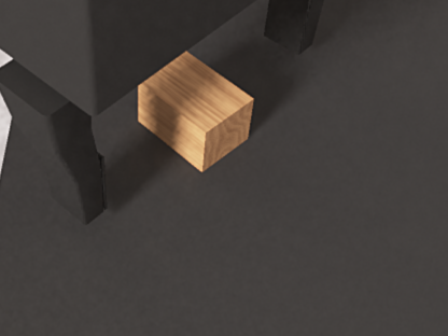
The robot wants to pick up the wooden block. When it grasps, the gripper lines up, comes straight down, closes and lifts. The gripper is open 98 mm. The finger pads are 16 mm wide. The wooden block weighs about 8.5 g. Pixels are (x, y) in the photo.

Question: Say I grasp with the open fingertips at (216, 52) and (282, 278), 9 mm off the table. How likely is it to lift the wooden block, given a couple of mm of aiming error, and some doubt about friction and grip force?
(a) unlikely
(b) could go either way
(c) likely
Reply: a
